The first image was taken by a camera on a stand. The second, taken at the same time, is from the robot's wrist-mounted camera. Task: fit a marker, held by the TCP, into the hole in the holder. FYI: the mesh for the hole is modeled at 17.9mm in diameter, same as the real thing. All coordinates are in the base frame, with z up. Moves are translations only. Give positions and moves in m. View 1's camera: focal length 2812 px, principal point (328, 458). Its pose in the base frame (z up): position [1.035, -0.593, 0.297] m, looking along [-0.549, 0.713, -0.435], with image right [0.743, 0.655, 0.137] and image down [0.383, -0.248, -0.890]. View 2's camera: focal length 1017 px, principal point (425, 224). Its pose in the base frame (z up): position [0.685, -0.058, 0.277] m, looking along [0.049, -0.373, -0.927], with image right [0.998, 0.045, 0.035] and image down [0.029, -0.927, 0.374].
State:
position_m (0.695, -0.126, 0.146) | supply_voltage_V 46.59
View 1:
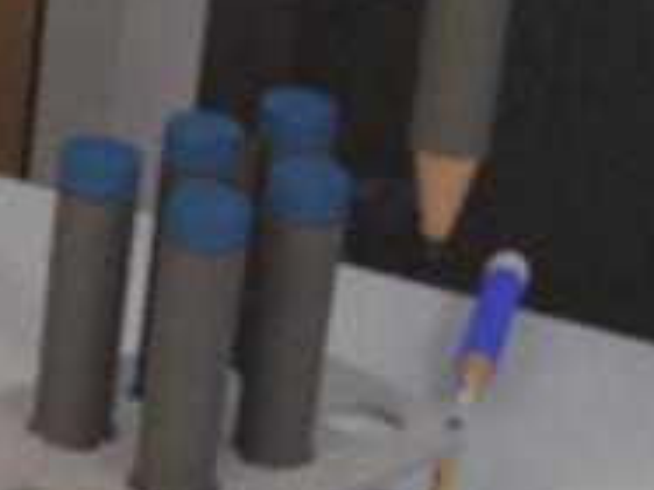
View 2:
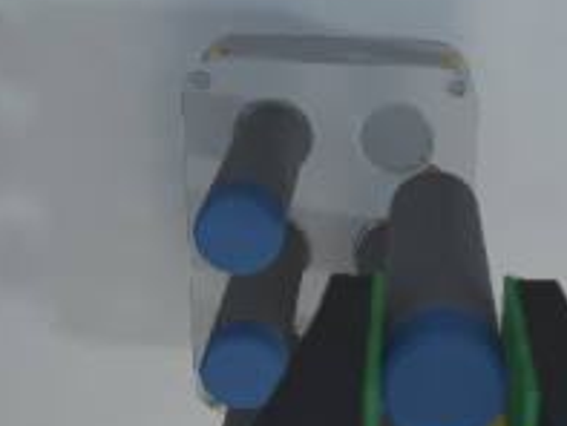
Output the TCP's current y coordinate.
-0.126 m
